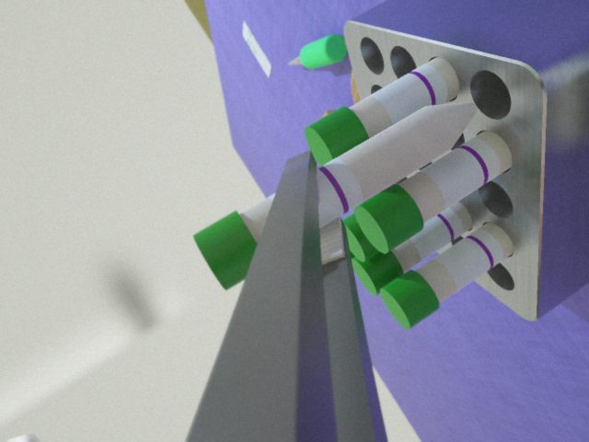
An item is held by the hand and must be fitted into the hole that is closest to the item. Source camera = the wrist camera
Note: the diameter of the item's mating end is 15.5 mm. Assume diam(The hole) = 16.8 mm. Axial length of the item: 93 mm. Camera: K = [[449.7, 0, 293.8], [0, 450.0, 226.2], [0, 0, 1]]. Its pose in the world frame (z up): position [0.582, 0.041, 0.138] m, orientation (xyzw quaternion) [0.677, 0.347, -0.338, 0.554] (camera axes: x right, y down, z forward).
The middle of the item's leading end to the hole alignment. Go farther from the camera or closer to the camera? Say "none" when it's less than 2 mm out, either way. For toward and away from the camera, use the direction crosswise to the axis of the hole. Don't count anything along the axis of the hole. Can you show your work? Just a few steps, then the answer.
Tip at (472, 107), hole at (489, 95)
Gap along the axis ≈ 7.8 mm
Pushed straight in, it lands at (492, 95)
Its miss has a component of 2.0 px closer to the camera
Scale that way ≈ 2.15 px/mm
Offset = 2.0 / 2.15 = 0.9 mm
Final answer: none

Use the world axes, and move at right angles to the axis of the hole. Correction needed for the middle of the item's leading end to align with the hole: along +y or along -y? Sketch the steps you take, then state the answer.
Move down in the image ≈ -0.4 mm, along [1.00, -0.10, 0.00]
Move farther from the camera ≈ 0.9 mm, along [-0.10, -1.00, 0.00]
y: -0.4 × -0.1 + 0.9 × -1.0 = -0.9 mm
Final answer: -y

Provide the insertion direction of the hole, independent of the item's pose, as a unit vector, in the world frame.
[0.00, 0.00, -1.00]

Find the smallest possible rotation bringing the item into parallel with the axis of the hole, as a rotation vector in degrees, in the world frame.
[-2, 1, 0]

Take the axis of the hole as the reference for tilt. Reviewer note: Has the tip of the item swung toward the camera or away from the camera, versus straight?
The tip has swung 2° toward the camera.

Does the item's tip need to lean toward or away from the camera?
It needs to lean away from the camera.
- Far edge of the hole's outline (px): (475, 104)
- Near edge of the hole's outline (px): (506, 85)
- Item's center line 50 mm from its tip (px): (337, 187)
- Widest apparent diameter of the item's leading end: 12 px
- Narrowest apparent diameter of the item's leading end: 7 px
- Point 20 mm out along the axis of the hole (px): (439, 125)
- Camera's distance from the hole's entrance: 16.0 cm
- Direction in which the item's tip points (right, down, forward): [0.85, -0.51, 0.12]
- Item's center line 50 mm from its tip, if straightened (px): (339, 188)
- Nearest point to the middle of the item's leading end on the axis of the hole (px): (470, 107)
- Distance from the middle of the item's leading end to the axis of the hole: 1.0 mm
